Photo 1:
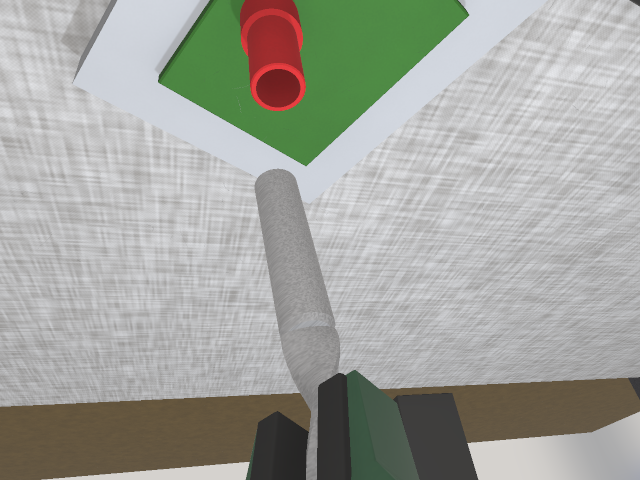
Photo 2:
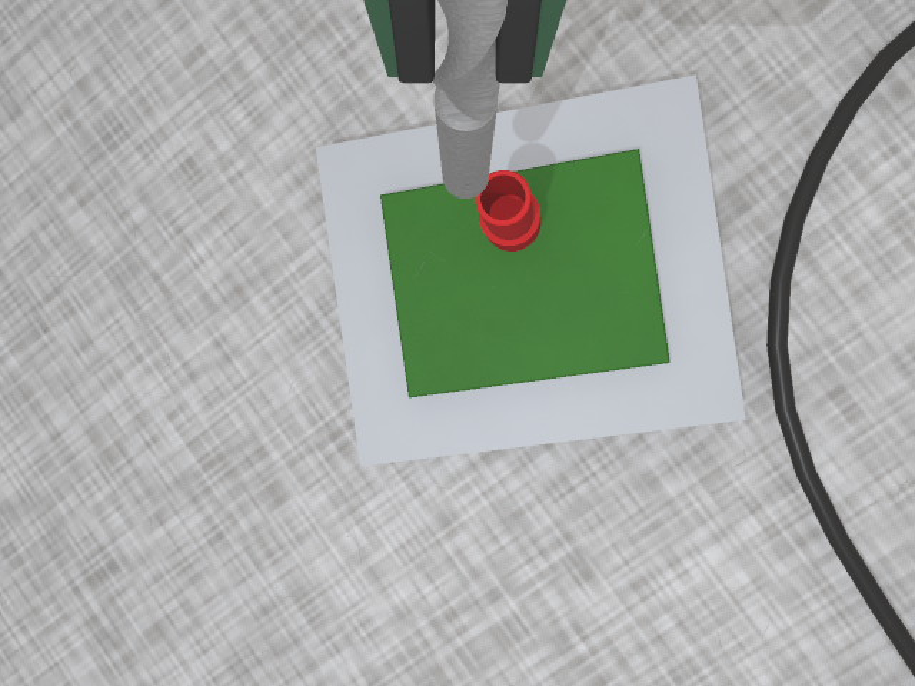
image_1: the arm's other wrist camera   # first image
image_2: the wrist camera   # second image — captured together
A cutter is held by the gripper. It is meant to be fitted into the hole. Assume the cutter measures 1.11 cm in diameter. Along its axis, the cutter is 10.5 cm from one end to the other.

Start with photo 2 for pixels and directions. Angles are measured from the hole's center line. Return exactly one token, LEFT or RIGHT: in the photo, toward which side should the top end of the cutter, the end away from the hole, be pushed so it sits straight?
LEFT
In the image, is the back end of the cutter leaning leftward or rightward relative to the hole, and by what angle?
Rightward, 8°
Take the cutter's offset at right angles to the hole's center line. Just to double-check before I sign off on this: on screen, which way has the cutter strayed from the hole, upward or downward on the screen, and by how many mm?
Downward, 2 mm
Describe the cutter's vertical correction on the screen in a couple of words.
Move it up
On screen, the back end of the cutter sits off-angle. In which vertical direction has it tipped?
Up
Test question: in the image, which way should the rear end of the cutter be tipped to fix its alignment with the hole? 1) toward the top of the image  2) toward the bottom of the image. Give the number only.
2
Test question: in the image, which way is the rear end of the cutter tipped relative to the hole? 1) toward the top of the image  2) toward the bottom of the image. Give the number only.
1
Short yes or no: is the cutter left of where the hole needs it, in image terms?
Yes
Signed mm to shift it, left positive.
-6 mm
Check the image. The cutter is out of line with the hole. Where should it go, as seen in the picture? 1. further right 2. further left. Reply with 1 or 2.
1
